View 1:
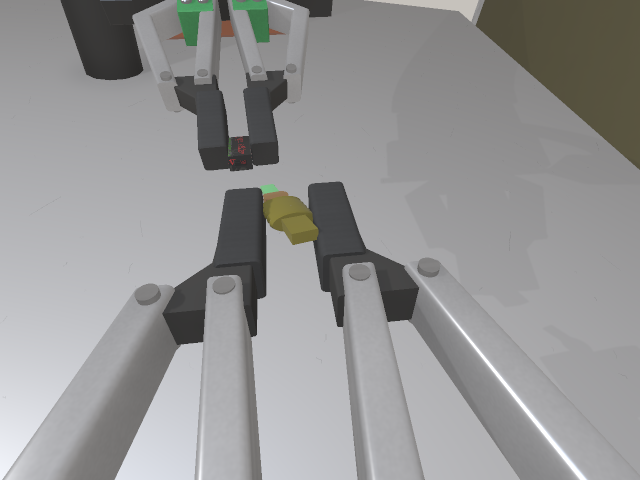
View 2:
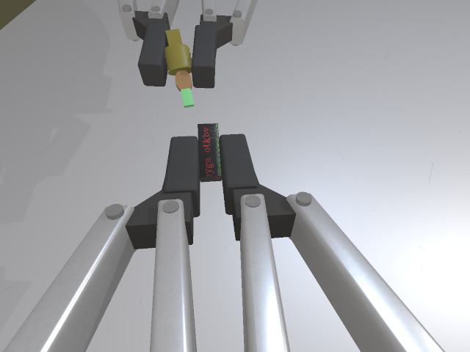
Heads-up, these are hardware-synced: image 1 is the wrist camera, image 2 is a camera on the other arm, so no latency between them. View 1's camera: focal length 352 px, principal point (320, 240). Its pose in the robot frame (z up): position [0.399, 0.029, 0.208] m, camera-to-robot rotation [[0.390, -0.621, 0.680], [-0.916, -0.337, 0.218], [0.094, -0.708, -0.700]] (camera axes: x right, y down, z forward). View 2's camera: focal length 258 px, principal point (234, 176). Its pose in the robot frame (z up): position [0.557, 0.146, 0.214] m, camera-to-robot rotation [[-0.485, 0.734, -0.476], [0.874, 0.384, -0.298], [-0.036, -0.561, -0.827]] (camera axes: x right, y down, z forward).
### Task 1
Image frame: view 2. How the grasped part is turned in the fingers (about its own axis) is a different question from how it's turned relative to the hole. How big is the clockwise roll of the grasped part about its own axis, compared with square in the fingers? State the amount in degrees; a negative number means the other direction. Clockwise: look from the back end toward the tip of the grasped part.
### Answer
-1

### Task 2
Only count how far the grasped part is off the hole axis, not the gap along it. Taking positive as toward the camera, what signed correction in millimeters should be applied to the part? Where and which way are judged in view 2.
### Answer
+4.6 mm

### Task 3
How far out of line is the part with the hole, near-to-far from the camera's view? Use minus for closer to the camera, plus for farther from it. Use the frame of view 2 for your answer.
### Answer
+4.6 mm

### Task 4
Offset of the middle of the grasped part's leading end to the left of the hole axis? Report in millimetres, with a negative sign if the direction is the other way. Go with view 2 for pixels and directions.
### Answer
8.0

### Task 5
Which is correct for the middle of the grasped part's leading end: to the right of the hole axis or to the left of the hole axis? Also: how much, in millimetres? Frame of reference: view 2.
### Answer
8.0 mm left

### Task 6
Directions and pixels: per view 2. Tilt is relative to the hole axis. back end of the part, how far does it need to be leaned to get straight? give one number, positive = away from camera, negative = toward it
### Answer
+6°

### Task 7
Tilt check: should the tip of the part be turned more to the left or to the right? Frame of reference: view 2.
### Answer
left

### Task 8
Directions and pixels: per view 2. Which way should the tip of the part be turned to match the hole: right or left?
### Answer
Left

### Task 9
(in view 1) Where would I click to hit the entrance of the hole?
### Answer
(240, 163)

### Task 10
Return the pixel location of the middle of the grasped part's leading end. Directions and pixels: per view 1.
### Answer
(266, 187)

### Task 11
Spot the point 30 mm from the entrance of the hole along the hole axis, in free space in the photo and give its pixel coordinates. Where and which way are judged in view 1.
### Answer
(242, 198)

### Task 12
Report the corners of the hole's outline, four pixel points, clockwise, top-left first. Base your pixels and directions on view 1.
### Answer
(233, 161), (246, 159), (247, 165), (234, 166)

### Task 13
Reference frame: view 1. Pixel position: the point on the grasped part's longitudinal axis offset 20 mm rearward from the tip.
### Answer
(281, 206)

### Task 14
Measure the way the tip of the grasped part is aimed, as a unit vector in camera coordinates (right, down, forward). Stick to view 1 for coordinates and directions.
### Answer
[-0.35, -0.41, 0.84]

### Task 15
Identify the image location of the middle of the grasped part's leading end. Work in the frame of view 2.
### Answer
(189, 106)

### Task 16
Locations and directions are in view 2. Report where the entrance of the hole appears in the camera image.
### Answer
(207, 127)

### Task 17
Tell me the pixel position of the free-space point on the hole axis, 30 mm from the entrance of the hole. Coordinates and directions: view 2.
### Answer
(204, 73)

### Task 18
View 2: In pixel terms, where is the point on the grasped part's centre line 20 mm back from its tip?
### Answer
(181, 69)

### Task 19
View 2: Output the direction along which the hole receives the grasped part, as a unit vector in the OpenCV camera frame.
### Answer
[0.09, 0.93, -0.37]

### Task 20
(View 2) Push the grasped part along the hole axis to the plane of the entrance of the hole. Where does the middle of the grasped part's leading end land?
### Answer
(189, 133)

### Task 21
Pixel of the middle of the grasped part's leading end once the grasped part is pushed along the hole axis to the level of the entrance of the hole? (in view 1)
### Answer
(264, 171)

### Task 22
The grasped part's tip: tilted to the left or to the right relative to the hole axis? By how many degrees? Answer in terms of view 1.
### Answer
9° left

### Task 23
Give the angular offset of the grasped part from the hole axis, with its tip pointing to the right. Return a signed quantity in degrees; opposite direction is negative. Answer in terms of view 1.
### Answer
-9
